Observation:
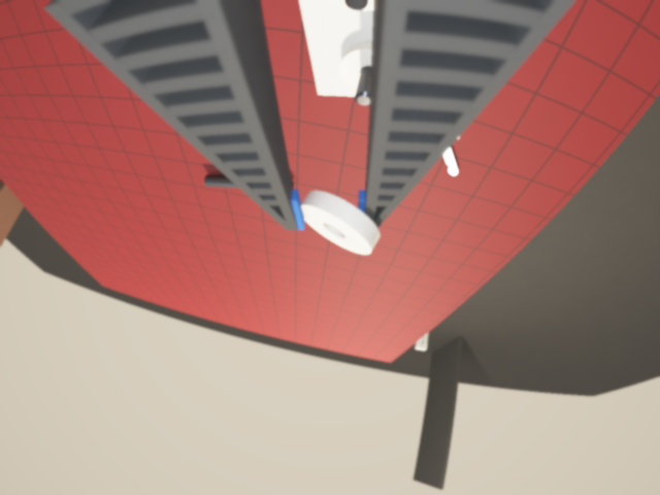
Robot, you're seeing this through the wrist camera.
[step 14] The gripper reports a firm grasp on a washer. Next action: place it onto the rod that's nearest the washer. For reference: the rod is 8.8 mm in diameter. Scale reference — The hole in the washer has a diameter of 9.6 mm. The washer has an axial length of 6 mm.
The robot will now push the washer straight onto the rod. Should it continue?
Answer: Not yet. Swing the washer's tail end 20° right and 10° closer to the camera, pivoting on its leading end. Shift the washer 1 mm left and 3 mm farther from the camera. Then push it straight on.
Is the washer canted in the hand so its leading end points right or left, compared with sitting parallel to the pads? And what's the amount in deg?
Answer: right, 30°
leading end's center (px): [343, 215]
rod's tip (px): [363, 100]
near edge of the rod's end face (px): [364, 96]
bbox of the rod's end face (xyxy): [357, 96, 370, 105]
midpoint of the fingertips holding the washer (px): [330, 225]
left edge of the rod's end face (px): [357, 99]
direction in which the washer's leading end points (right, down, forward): [0.52, -0.83, 0.22]
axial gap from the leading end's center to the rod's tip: 62 mm
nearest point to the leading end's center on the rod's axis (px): [339, 219]
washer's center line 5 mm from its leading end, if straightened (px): [341, 228]
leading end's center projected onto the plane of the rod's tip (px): [367, 96]
